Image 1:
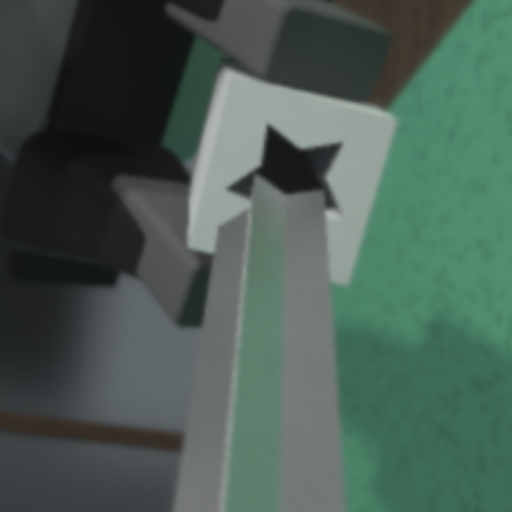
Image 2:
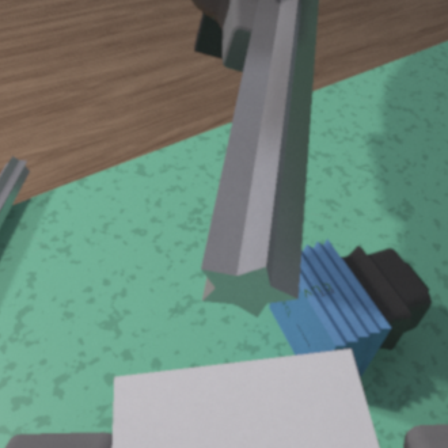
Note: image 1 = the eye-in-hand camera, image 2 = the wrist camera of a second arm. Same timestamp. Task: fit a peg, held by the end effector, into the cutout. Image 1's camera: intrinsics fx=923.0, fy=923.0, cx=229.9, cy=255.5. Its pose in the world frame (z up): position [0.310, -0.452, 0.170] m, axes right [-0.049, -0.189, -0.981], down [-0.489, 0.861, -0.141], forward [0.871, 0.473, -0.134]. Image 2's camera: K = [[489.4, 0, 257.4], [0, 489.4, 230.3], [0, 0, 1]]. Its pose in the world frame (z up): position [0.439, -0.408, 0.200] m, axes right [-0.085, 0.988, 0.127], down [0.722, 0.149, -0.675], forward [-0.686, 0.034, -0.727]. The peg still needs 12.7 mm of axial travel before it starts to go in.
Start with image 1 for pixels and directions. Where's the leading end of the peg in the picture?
x=277, y=223
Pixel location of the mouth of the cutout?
x=291, y=184
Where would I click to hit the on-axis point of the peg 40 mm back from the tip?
x=268, y=460
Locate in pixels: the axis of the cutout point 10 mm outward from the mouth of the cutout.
x=299, y=199
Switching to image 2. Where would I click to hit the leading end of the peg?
x=244, y=292
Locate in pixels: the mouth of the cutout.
x=234, y=402
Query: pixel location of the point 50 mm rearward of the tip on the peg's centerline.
x=278, y=59
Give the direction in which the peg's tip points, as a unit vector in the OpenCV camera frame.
[-0.11, 0.79, -0.60]
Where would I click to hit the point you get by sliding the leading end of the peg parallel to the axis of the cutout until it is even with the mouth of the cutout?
x=260, y=392
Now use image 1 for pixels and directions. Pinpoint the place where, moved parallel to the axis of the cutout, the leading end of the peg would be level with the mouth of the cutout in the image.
x=268, y=201
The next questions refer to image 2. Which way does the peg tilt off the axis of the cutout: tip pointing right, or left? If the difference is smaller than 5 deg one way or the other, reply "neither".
Left
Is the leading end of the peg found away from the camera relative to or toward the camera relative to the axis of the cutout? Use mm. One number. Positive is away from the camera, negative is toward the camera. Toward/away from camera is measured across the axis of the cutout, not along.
-1.9
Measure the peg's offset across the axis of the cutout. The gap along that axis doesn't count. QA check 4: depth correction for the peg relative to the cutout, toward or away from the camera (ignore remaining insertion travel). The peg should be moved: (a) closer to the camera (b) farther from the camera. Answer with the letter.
b
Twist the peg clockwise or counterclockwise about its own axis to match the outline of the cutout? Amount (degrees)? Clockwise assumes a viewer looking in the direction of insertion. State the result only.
Clockwise, 1 deg
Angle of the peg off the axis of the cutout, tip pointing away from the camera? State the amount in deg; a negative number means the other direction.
0
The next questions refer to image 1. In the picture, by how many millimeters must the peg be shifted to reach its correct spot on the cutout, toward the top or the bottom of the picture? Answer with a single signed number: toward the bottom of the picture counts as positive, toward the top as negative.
-2.2 mm
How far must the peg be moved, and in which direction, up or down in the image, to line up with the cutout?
2.2 mm up
